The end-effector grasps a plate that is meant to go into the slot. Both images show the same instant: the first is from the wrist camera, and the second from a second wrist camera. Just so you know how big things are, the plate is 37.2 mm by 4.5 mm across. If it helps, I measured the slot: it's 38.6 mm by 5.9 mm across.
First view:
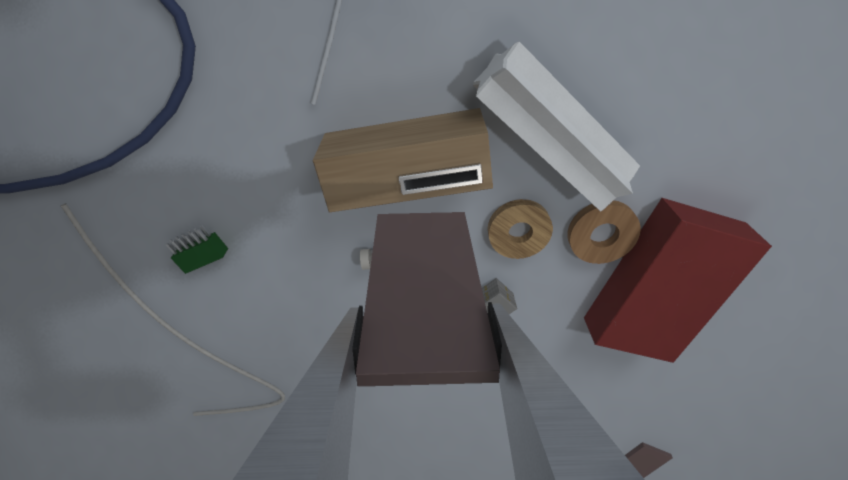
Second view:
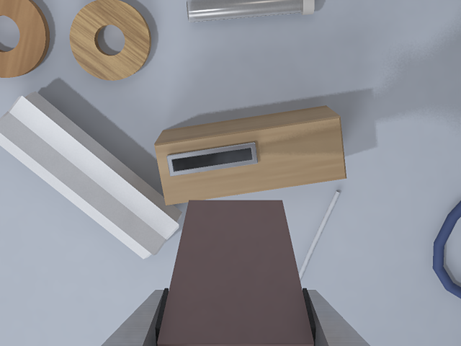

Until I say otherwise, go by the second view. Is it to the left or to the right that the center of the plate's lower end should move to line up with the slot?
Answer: Left

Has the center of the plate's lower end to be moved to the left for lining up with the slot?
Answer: Yes

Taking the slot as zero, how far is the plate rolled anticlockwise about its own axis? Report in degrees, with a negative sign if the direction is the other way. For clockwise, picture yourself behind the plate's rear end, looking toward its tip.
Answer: -8

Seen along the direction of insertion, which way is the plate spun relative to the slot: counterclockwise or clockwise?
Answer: It's spun clockwise.

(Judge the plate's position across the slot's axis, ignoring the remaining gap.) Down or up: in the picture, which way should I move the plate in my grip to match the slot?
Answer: up

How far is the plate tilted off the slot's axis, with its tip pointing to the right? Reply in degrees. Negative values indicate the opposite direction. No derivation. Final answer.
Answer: 1

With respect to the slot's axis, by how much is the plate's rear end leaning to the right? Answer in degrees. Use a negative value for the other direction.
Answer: -1

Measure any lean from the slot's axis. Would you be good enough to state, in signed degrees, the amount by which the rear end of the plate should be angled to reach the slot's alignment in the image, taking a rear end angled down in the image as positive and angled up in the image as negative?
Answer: -4°
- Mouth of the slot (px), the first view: [440, 180]
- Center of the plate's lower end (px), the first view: [421, 217]
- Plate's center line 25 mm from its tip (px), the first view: [422, 246]
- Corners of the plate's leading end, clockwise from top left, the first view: [377, 213], [464, 211], [464, 221], [378, 223]
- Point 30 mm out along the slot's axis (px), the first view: [443, 208]
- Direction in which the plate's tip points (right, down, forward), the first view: [-0.02, -0.50, 0.87]
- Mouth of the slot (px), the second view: [212, 159]
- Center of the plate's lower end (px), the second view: [235, 205]
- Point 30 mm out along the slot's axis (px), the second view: [210, 175]
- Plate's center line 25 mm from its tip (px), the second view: [235, 231]
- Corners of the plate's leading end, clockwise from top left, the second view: [188, 199], [282, 199], [282, 210], [189, 210]
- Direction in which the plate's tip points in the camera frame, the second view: [0.00, -0.32, 0.95]
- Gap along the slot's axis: 0.0505 m
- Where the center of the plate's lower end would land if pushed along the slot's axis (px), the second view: [233, 173]
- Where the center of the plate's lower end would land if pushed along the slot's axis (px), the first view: [421, 168]
